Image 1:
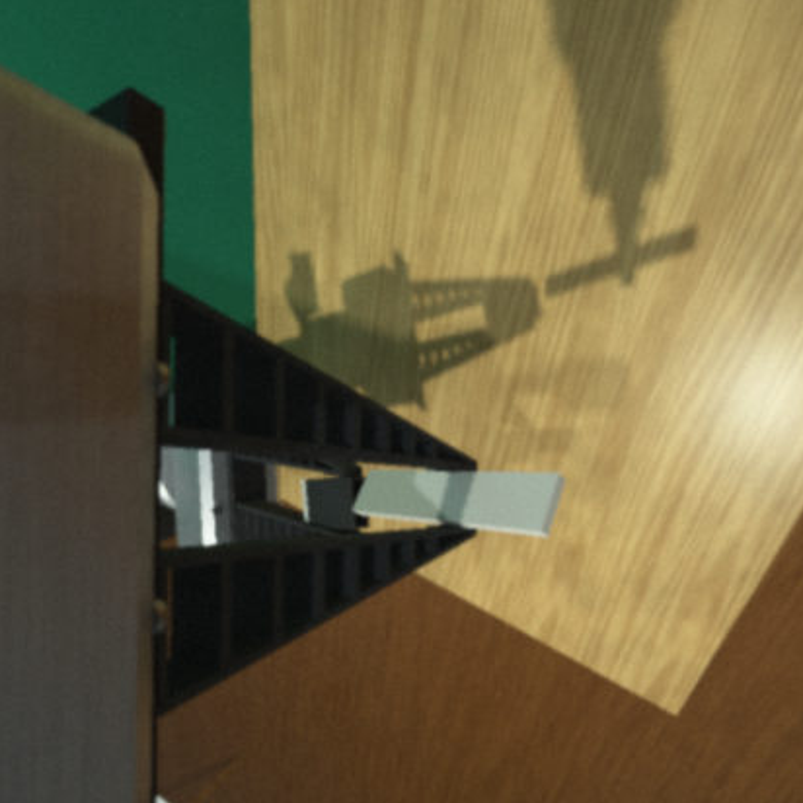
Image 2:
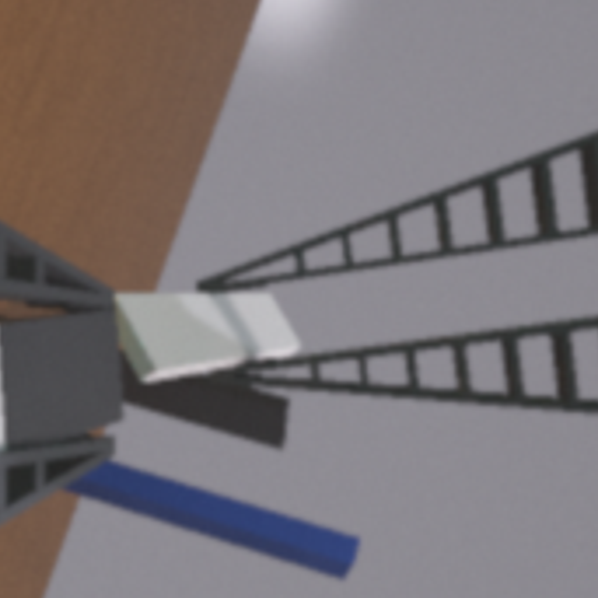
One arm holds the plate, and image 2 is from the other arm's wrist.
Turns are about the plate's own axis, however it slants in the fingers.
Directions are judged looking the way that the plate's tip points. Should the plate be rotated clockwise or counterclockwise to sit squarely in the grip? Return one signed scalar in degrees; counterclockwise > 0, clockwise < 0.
25

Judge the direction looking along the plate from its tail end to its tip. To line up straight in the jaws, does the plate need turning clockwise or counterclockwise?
Counterclockwise

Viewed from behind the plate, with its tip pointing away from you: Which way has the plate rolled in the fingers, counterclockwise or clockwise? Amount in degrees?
25° clockwise

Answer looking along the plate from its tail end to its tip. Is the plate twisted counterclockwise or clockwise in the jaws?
Clockwise
